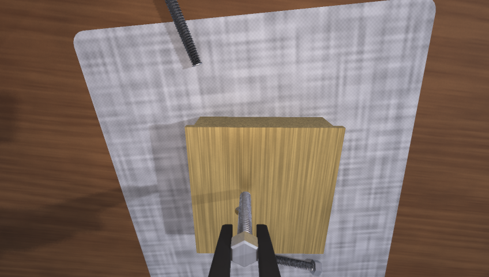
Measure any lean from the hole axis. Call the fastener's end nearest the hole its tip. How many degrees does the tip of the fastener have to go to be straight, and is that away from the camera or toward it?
7.6°, toward the camera

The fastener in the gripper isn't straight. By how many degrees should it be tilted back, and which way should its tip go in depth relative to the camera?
7.6°, tip toward the camera

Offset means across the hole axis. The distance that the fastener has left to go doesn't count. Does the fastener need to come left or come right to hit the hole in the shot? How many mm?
Left, 3.4 mm

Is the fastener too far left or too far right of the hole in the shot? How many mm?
Right, 3.4 mm

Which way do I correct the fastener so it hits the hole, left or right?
left

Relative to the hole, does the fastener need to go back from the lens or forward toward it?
Back from the lens, 17.1 mm.
